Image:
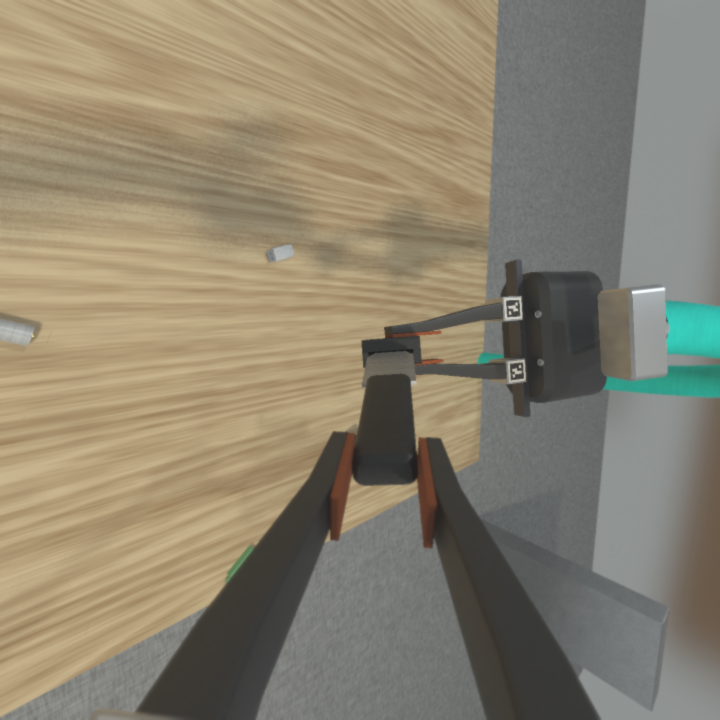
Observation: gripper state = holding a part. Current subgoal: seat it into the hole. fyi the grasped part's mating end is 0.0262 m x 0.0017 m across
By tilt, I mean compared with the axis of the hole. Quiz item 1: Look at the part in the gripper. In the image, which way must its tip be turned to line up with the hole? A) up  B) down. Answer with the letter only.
B
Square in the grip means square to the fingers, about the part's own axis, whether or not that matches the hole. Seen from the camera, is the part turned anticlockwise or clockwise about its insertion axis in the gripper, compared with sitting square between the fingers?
Anticlockwise
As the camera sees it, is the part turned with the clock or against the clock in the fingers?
against
